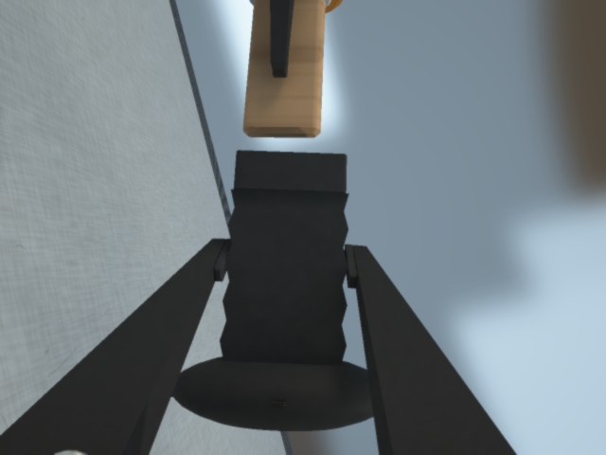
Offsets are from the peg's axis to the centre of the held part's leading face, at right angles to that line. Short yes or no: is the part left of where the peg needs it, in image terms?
No
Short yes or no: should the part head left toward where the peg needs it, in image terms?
Yes
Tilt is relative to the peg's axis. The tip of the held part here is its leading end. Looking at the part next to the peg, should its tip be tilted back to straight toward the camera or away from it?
Its tip should be tilted back away from the camera.
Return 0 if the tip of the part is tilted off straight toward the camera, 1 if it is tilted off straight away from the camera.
0
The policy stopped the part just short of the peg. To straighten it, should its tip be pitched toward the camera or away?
Its tip should be pitched away from the camera.
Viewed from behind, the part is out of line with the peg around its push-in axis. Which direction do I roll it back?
Counterclockwise
